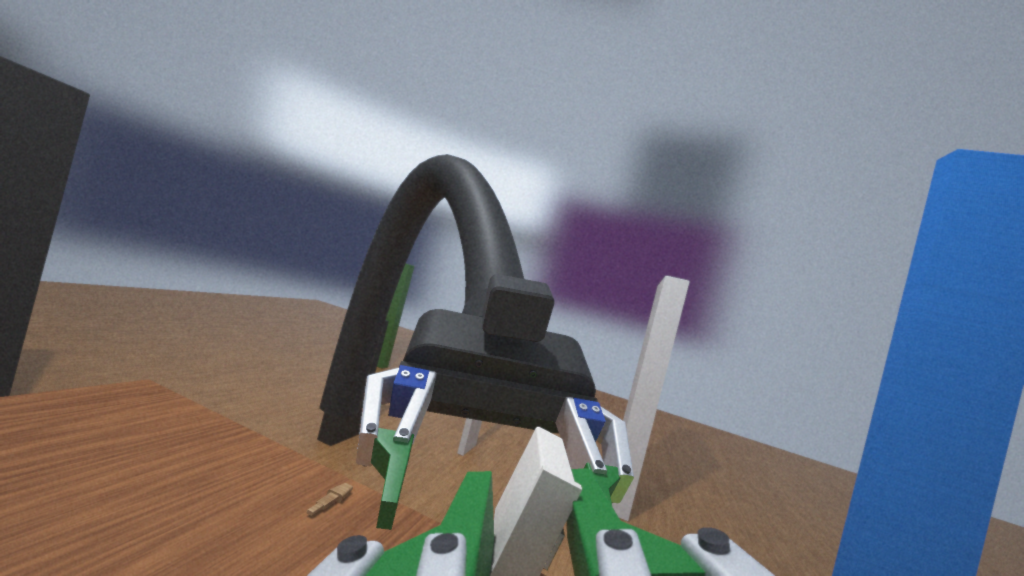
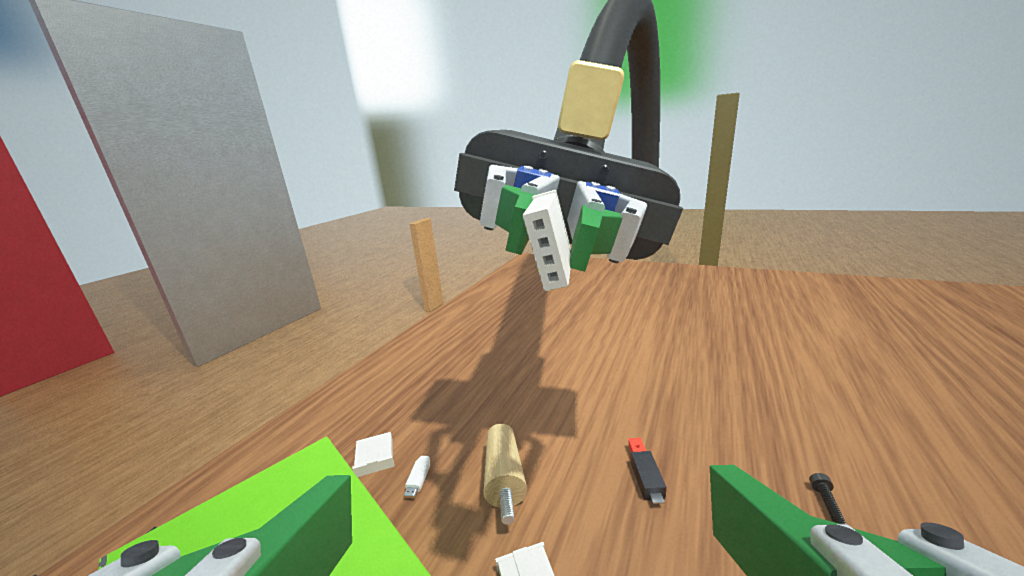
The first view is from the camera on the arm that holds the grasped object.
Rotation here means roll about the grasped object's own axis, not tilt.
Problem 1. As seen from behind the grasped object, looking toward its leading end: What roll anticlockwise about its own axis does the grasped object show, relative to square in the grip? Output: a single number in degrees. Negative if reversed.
-29
